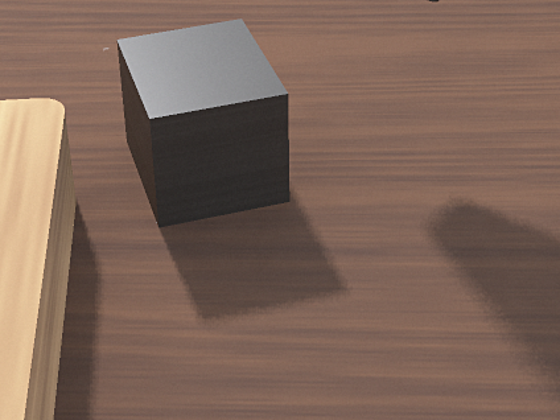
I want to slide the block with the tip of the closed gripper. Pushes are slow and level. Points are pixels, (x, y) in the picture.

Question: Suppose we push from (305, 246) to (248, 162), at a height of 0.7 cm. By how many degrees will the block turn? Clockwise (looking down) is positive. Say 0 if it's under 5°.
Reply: -23
